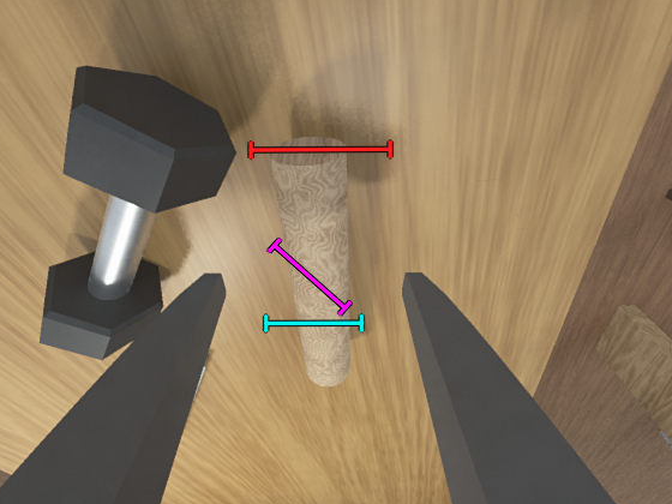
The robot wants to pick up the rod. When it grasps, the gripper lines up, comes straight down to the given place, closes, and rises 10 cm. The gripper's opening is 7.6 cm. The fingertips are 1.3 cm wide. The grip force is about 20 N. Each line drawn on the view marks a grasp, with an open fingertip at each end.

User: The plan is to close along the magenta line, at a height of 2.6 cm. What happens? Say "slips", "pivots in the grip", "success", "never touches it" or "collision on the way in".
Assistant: collision on the way in
